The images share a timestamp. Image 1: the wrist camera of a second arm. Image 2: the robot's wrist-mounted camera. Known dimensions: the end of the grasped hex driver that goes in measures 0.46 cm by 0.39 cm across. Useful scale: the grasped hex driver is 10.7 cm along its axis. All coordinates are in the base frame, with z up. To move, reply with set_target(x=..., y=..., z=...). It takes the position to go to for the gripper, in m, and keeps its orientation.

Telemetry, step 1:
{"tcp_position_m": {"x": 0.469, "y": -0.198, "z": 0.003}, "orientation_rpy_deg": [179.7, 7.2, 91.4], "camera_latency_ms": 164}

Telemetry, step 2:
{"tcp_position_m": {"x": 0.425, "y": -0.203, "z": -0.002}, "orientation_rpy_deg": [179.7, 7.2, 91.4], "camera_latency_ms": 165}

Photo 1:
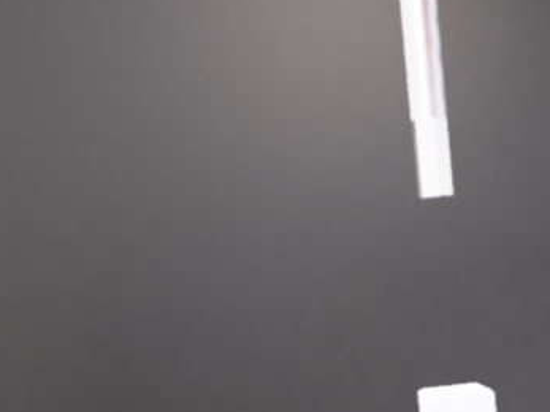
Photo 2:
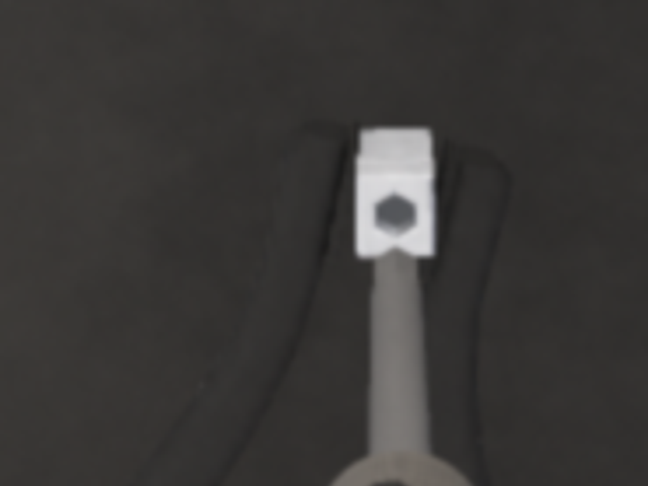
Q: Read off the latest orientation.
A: [179.7, 7.2, 91.4]
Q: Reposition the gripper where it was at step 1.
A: set_target(x=0.469, y=-0.198, z=0.003)
